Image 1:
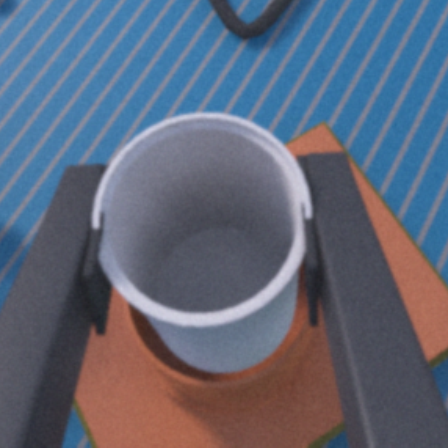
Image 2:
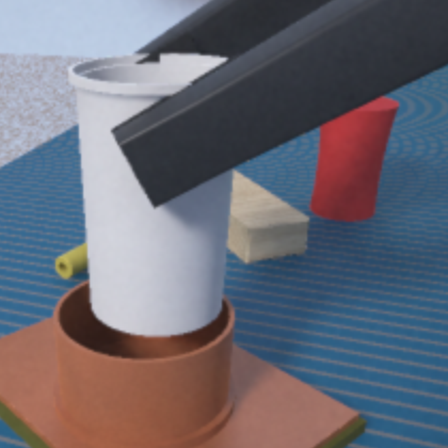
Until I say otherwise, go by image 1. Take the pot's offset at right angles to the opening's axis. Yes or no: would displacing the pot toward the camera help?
No

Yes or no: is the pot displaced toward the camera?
Yes
